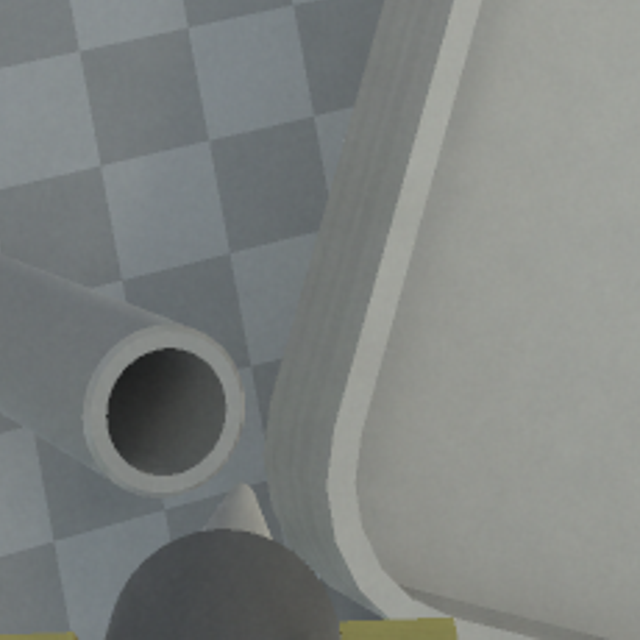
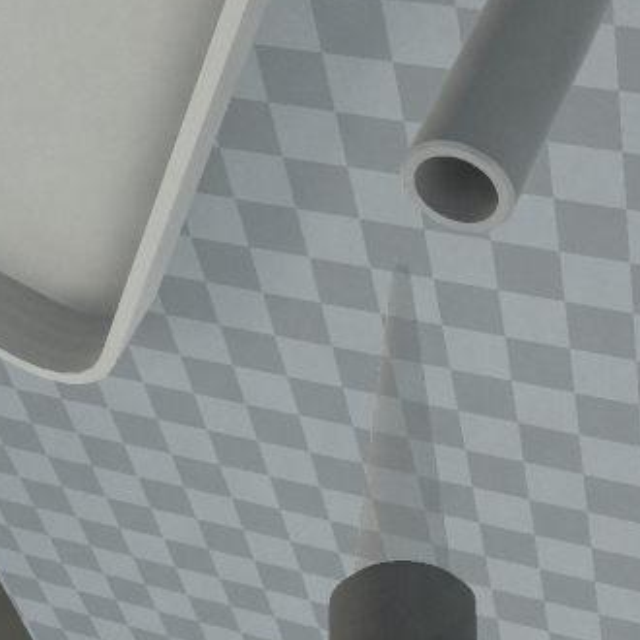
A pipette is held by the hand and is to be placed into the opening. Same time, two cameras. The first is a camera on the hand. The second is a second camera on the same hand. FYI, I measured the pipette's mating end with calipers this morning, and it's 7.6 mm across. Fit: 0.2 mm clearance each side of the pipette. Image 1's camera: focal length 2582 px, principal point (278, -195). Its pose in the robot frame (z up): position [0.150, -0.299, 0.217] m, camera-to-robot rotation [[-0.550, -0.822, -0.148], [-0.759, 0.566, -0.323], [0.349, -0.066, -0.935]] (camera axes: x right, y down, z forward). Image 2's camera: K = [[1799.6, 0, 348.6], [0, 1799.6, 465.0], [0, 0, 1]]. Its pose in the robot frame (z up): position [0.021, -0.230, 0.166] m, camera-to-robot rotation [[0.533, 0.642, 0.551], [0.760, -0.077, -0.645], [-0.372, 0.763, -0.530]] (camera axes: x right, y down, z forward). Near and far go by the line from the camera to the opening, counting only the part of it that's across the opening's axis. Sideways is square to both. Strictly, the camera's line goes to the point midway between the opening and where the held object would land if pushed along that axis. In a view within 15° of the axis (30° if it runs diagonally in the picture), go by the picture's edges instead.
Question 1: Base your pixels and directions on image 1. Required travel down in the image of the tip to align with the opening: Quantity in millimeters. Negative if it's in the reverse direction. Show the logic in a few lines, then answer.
Tip at (241, 496), opening at (166, 412)
Gap along the axis ≈ 13.0 mm
Pushed straight in, it lands at (172, 458)
Its miss has a component of 38.6 px down in the image
Scale that way ≈ 16.2 px/mm
Offset = 38.6 / 16.2 = 2.4 mm
So: -2.4
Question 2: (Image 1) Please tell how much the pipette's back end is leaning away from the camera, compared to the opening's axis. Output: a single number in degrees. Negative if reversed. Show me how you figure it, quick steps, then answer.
Tip at (241, 496)
20 mm back along its center line: (231, 580)
If it were straight, that would be at (371, 568)
The difference has a component of 110.1 px toward the camera
At about 17.97 px/mm, that's 110.1 / 17.97 = 6.1 mm
Its back end leans asin(6.1 / 20) = 18° that way, so its tip points away from the camera
So: -18
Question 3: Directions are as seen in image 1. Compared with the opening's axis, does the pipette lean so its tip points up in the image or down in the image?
up
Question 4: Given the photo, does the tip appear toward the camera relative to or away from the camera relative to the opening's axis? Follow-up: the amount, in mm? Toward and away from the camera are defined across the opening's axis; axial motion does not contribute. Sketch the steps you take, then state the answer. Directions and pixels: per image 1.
Image 1: tip at (241, 496), opening at (166, 412)
Image 2: tip at (401, 270), opening at (455, 189)
Let g be the gap along the axis, d the offset away from image 1's camera, and s the offset downward in image 1
s ≈ 2.4 mm
In image 1 it looks 6.1 mm out along the axis: 0.34 g + 0.94 d - 0.02 s = 6.1
In image 2 it looks 8.0 mm out along the axis: 0.75 g - 0.16 d - 0.64 s = 8.0
Solving: g = 13.1 mm, d = 1.8 mm
So: away, 1.8 mm
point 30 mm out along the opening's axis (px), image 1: (343, 499)
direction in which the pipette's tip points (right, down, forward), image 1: [0.01, 0.05, 1.00]
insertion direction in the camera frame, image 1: [-0.35, 0.07, 0.93]
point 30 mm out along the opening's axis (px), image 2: (328, 445)
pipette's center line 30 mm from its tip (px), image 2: (402, 574)
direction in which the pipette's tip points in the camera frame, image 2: [0.01, -0.82, 0.58]
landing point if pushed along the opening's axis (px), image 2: (453, 165)
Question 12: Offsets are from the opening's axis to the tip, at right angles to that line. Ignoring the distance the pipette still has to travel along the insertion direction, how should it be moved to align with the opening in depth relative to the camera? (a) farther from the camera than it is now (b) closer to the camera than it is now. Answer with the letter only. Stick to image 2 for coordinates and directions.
a
